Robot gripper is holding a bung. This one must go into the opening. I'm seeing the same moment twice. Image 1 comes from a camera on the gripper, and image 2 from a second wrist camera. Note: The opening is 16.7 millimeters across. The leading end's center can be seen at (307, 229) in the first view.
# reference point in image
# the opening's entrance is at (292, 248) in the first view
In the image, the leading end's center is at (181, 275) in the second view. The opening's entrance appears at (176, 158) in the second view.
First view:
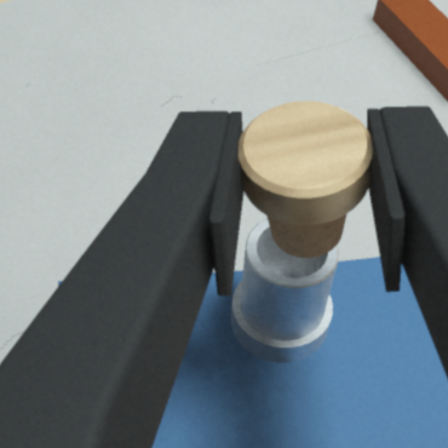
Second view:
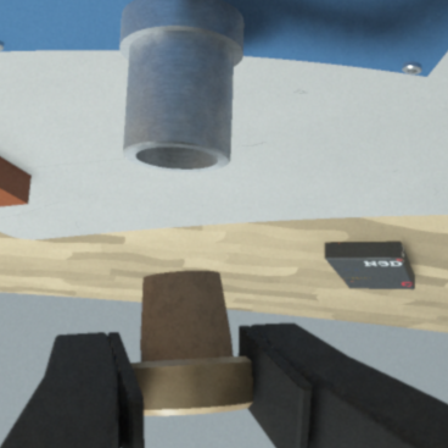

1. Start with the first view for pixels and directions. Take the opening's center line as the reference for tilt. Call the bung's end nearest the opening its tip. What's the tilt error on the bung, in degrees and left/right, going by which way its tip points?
7° right
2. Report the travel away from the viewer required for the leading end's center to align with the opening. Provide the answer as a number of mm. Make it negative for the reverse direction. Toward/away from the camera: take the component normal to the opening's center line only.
14.9
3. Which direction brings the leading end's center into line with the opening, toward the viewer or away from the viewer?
away
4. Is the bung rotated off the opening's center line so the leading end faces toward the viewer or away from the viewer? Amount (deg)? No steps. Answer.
3° away
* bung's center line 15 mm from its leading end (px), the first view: (305, 177)
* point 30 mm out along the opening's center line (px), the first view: (307, 157)
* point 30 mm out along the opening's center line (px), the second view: (167, 305)
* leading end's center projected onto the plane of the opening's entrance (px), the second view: (189, 137)
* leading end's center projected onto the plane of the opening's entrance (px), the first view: (293, 302)
